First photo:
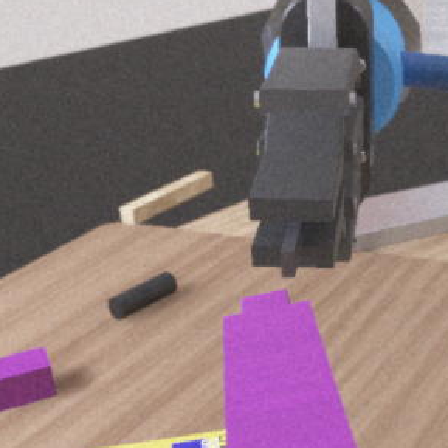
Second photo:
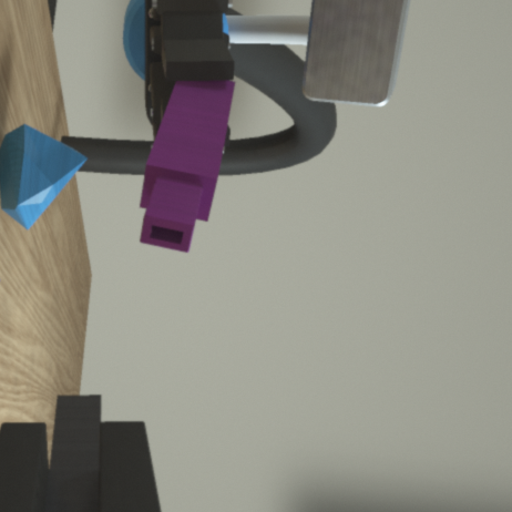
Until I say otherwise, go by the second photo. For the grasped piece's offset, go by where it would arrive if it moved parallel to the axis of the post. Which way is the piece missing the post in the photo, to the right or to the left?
It's missing it to the right.
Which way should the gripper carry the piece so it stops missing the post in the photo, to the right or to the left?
It should carry it to the left.
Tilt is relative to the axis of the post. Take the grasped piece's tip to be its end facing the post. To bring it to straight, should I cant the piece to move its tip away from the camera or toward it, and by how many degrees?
Tip toward the camera, 11°
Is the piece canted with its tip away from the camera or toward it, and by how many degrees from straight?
Tip away from the camera, 11°
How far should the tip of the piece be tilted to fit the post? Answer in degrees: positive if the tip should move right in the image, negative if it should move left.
+14°
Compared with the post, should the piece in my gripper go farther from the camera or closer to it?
It should go farther from the camera.
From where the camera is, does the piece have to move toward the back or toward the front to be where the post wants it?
back
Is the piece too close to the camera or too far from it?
Too close
